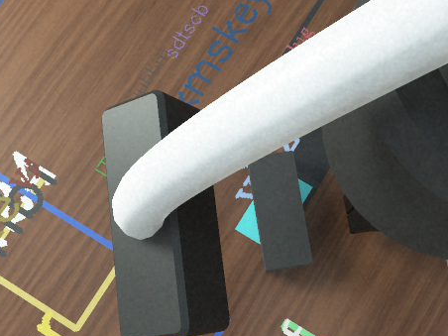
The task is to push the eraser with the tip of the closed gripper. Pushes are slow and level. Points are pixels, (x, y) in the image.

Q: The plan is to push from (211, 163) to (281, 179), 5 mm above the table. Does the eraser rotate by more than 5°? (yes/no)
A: yes
